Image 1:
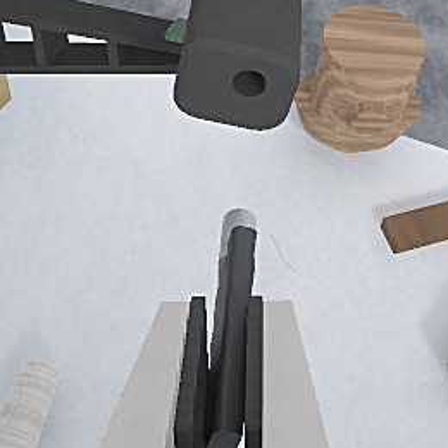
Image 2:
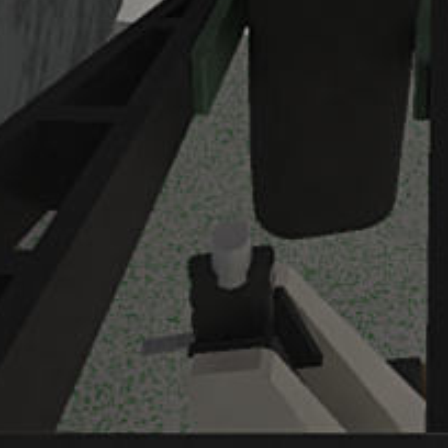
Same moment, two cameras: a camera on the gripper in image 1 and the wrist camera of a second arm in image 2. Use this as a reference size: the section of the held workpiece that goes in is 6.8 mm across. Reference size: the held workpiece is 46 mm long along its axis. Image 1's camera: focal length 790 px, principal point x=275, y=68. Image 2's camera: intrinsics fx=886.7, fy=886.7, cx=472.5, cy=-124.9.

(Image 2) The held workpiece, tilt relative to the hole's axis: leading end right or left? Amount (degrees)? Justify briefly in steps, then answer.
Leading end at x=231, y=234
30 mm back along its center line: x=233, y=328
If it were straight, that would be at x=234, y=328
The difference has a component of 1.1 px left
At about 5.29 px/mm, that's 1.1 / 5.29 = 0.2 mm
Its rear end leans asin(0.2 / 30) = 0° that way
Answer: 0°
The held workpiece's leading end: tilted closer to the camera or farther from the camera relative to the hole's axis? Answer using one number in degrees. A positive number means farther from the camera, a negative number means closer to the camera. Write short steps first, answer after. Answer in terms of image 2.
Leading end at x=231, y=234
30 mm back along its center line: x=233, y=328
If it were straight, that would be at x=234, y=328
The difference has a component of 0.2 px farther from the camera
At about 4.96 px/mm, that's 0.2 / 4.96 = 0.0 mm
Its rear end leans asin(0.0 / 30) = 0° that way
Answer: 0
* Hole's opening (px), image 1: x=249, y=83
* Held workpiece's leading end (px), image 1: x=240, y=219
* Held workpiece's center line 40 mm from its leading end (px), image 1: x=223, y=414
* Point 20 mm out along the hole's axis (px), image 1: x=242, y=152
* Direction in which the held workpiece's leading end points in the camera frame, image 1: [0.03, -0.63, 0.77]
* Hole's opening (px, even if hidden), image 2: x=337, y=160
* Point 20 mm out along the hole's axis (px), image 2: x=332, y=234
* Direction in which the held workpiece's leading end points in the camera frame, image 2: [0.13, -0.83, -0.54]
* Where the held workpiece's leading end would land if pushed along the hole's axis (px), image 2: x=228, y=156
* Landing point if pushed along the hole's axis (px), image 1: x=246, y=145
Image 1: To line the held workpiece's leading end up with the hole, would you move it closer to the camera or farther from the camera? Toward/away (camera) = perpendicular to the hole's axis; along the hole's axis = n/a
Closer
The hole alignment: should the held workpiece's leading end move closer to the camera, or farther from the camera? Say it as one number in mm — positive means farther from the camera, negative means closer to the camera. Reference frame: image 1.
-17.8
